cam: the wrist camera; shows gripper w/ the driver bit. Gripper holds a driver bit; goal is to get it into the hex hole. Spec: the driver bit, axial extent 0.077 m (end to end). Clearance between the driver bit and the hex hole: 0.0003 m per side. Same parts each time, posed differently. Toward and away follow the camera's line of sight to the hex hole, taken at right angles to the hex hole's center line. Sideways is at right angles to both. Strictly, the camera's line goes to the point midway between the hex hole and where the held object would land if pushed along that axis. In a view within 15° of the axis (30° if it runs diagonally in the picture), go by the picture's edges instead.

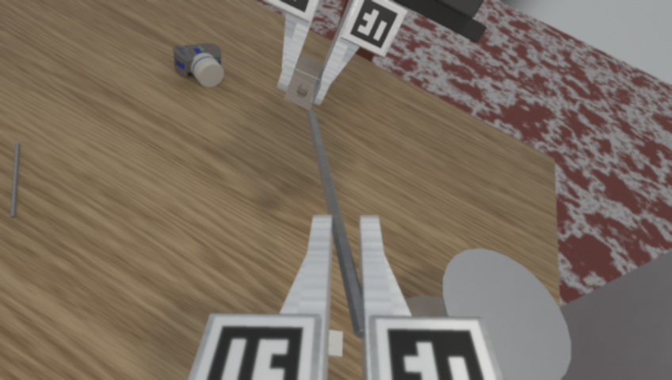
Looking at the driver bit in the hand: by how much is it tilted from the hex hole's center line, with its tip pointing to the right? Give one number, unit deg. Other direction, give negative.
-12
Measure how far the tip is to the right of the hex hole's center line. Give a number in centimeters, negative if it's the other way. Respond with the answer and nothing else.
+0.45
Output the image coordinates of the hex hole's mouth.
(301, 93)

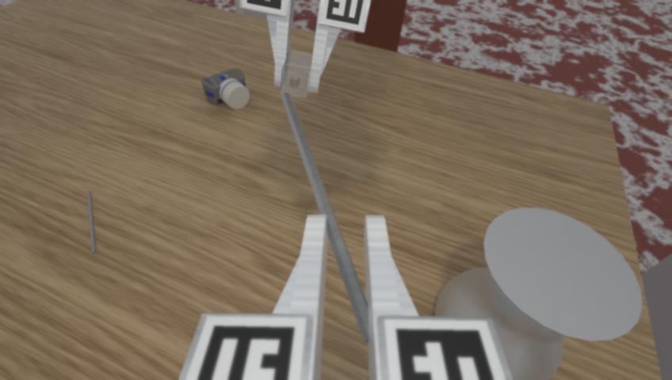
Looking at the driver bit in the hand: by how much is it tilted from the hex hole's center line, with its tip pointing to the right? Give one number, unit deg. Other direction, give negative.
-21
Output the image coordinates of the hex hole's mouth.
(294, 84)

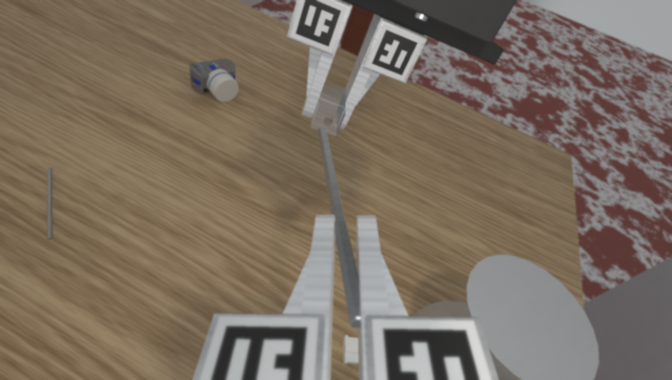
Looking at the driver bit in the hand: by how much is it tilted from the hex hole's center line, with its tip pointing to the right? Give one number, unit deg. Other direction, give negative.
-7
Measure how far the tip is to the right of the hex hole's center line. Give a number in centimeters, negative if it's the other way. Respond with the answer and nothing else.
-0.18
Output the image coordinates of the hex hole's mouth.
(327, 121)

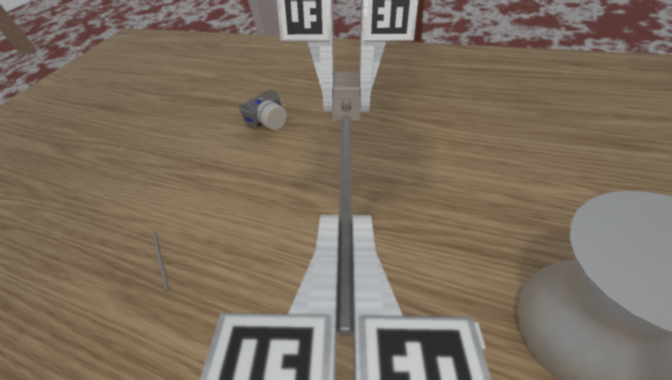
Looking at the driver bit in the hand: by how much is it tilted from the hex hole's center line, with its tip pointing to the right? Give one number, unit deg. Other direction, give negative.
0
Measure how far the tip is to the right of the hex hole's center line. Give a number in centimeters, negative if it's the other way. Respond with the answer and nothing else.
0.00
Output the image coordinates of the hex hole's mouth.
(346, 107)
